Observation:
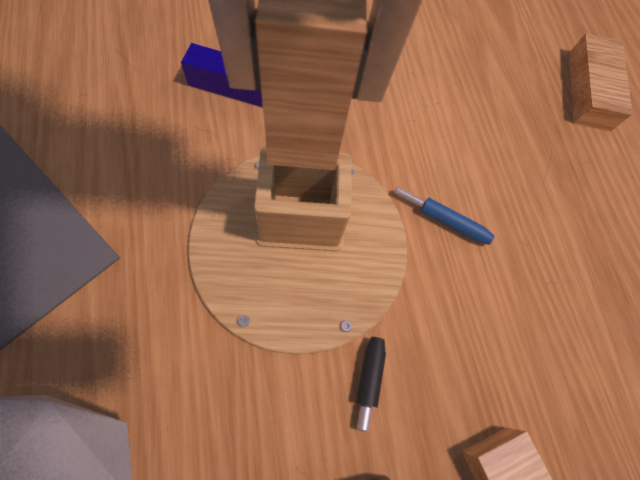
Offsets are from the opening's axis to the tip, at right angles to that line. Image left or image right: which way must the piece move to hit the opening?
Image right
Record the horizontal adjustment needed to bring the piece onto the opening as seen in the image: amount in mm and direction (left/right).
1.8 mm right
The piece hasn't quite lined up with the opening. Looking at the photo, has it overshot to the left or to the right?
It has overshot to the left.
